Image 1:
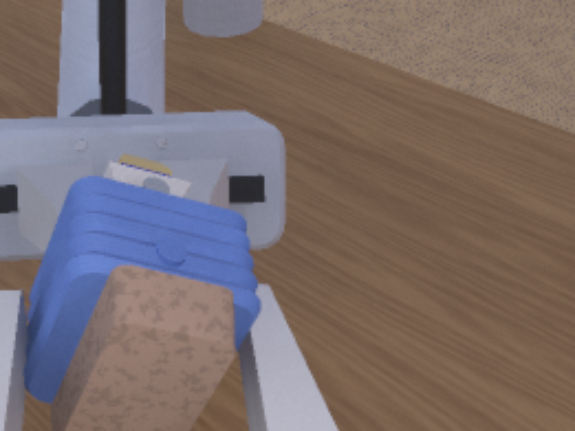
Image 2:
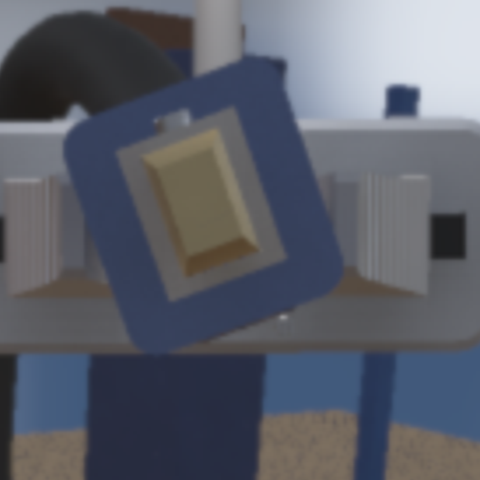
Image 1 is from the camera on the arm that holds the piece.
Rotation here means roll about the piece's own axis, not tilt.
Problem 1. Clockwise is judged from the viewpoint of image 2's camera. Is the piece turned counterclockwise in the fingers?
yes

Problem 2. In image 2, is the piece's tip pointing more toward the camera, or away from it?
toward

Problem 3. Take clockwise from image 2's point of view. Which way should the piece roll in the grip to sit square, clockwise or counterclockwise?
clockwise
